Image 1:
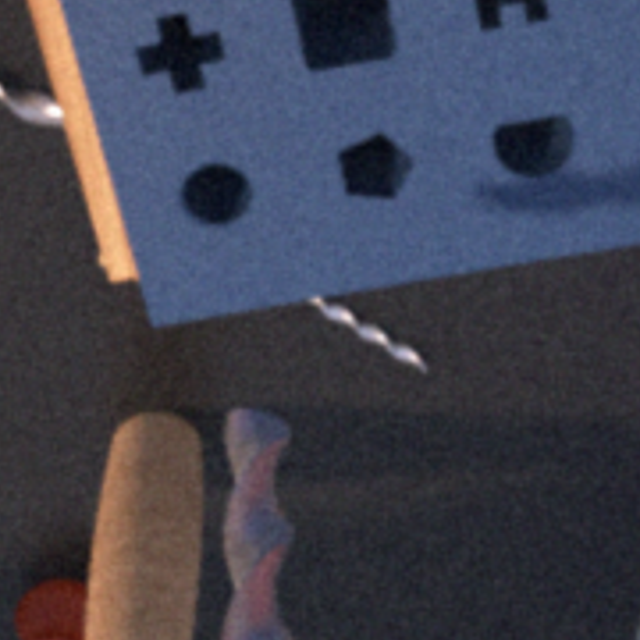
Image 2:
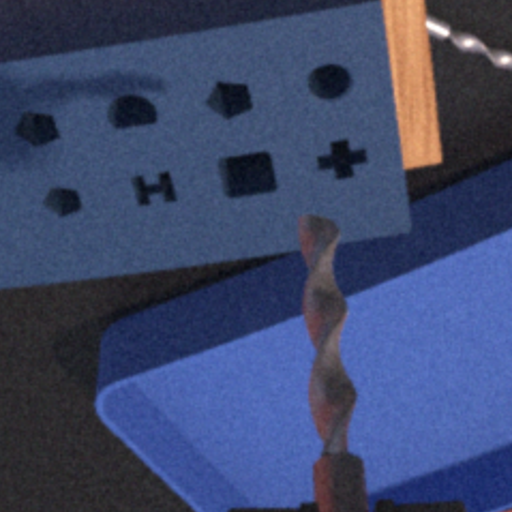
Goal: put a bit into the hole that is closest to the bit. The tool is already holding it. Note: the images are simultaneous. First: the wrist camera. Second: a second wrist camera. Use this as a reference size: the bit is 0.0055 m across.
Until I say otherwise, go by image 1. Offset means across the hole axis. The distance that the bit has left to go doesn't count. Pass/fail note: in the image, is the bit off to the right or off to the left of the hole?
Off to the right

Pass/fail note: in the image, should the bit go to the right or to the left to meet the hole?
To the left

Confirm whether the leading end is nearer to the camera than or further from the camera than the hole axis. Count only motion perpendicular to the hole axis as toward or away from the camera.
further

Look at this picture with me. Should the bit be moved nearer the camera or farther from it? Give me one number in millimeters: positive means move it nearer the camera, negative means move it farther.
+2 mm

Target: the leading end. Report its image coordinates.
(258, 423)

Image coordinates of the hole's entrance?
(217, 196)

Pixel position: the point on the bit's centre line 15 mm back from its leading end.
(259, 532)

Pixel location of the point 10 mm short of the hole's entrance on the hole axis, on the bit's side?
(213, 245)

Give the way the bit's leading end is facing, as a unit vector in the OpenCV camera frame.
[-0.02, -0.60, 0.80]

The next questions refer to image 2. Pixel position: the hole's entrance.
(329, 83)

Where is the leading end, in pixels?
(318, 222)

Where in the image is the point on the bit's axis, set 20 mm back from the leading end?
(328, 334)

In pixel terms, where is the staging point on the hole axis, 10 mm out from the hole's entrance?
(335, 121)

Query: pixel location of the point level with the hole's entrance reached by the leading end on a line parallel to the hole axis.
(300, 69)

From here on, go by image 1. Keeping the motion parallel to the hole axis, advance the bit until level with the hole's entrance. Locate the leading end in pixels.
(264, 219)
